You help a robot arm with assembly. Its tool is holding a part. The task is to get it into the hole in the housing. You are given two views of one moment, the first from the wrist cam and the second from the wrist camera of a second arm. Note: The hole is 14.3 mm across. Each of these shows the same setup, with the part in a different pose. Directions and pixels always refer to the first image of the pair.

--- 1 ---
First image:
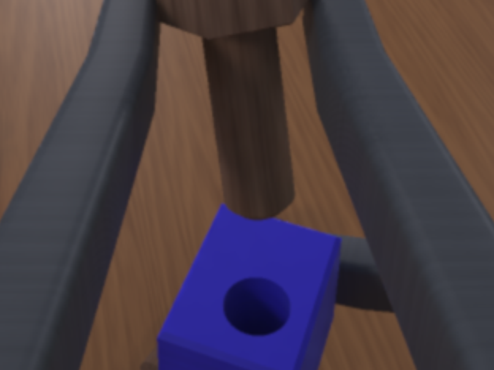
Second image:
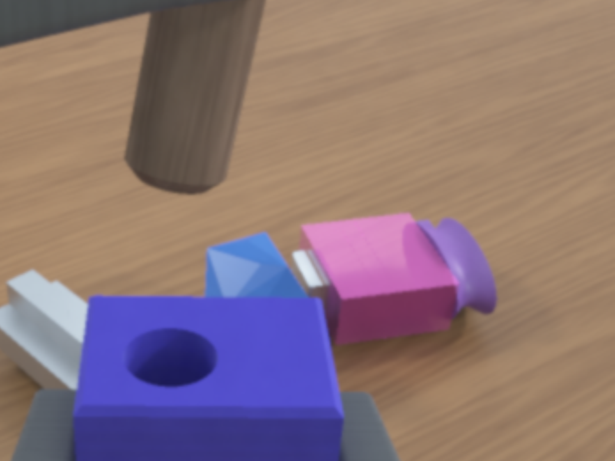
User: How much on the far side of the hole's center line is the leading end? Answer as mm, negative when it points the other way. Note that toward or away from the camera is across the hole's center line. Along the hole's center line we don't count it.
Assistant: 0.1
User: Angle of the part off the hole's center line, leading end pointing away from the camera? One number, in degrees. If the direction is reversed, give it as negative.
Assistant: -14
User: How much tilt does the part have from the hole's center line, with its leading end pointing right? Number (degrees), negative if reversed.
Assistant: 8
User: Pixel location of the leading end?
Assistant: (260, 205)

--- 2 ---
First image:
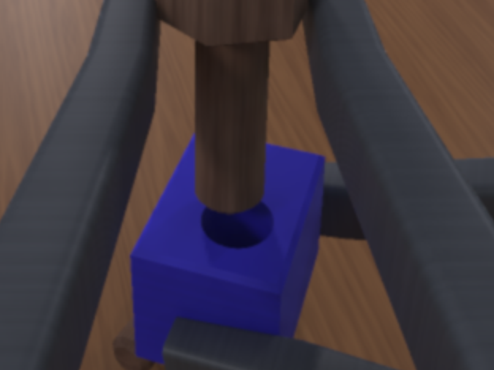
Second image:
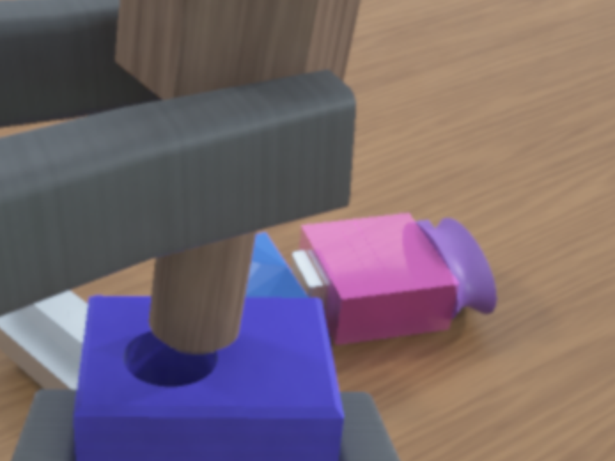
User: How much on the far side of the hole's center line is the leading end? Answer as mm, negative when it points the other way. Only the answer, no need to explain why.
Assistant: 3.9
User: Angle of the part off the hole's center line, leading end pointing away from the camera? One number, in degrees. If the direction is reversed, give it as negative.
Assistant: -6
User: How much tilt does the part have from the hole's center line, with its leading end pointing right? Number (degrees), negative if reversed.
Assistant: 0
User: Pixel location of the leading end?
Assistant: (229, 197)

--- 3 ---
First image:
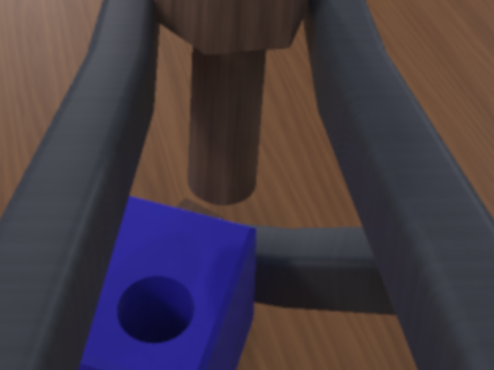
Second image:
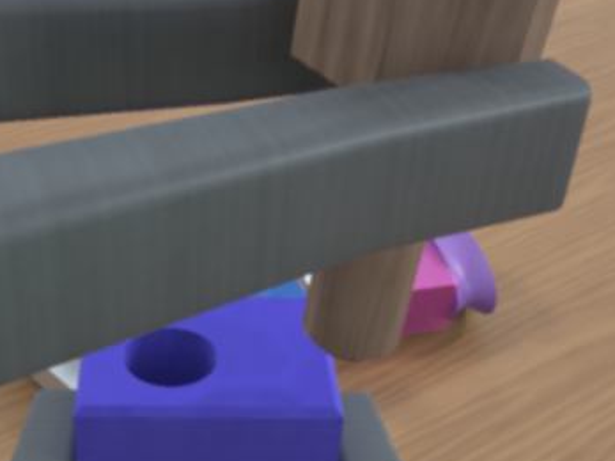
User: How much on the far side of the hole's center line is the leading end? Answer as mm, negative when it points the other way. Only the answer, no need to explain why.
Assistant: 22.1
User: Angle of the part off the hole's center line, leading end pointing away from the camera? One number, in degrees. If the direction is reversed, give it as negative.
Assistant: -4
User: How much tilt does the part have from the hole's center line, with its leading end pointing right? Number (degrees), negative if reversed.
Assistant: -2
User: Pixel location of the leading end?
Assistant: (221, 188)

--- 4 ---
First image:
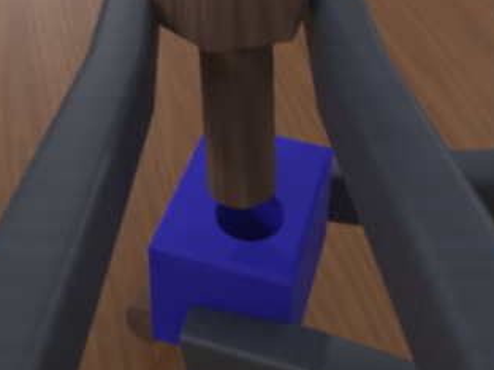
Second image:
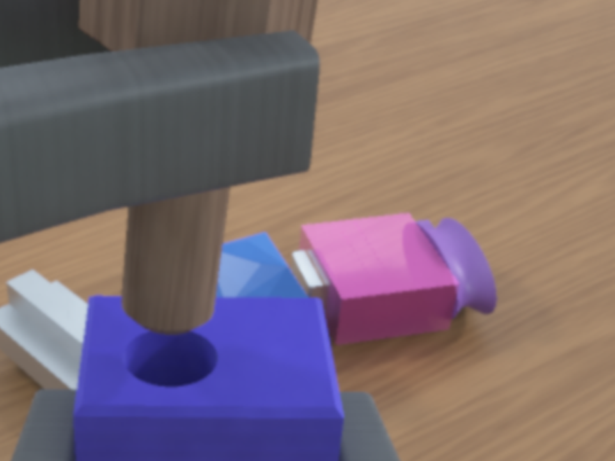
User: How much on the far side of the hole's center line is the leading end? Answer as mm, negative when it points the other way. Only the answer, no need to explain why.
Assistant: -0.2
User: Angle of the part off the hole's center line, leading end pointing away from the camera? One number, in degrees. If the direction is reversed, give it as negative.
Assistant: -6
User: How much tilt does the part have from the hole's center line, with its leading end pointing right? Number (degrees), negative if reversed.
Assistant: 3
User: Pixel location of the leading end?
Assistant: (242, 192)
